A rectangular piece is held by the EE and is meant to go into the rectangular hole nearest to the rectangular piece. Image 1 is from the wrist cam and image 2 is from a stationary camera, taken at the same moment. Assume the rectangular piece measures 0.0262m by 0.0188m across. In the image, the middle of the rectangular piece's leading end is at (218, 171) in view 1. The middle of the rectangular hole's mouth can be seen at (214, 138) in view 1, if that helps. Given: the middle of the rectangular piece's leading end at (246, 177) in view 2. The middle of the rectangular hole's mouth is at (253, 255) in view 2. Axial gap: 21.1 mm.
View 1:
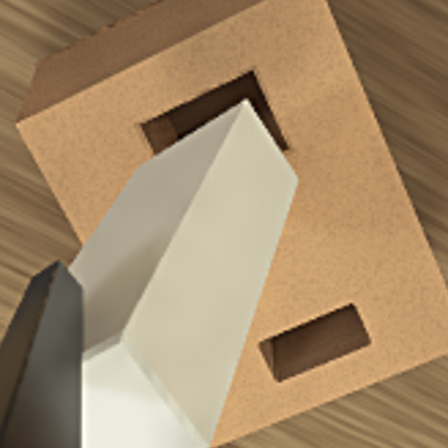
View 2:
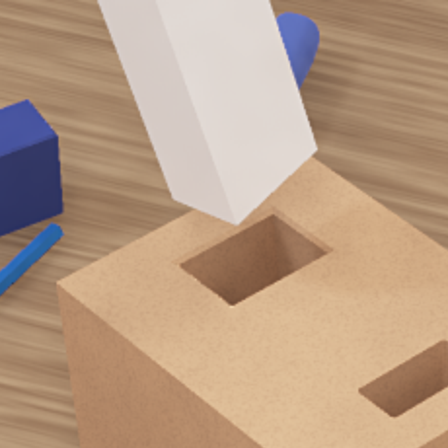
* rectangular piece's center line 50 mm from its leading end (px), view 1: (166, 273)
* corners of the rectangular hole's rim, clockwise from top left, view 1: (139, 125), (253, 70), (289, 150), (178, 201)
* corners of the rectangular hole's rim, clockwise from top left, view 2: (177, 261), (273, 210), (328, 249), (232, 302)
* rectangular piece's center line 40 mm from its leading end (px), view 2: (194, 28)
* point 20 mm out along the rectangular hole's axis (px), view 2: (246, 181)
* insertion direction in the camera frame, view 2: [0.02, 0.73, 0.68]
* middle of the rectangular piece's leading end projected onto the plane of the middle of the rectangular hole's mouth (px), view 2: (253, 255)
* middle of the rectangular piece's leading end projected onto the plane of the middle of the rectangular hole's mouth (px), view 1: (214, 138)
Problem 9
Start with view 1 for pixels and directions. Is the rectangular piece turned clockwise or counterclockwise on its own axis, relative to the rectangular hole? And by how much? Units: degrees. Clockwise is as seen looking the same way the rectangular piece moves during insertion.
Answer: counterclockwise, 9 degrees
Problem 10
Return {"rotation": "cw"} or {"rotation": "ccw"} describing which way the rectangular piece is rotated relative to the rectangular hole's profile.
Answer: {"rotation": "ccw"}
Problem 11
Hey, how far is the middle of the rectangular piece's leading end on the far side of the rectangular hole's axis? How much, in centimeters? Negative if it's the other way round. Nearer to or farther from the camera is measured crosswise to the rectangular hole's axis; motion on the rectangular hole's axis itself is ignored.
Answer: 0.01
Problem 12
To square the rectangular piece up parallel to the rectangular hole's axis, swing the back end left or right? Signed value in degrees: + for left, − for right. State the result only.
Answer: -12
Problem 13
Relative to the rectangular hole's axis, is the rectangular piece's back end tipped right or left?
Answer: left
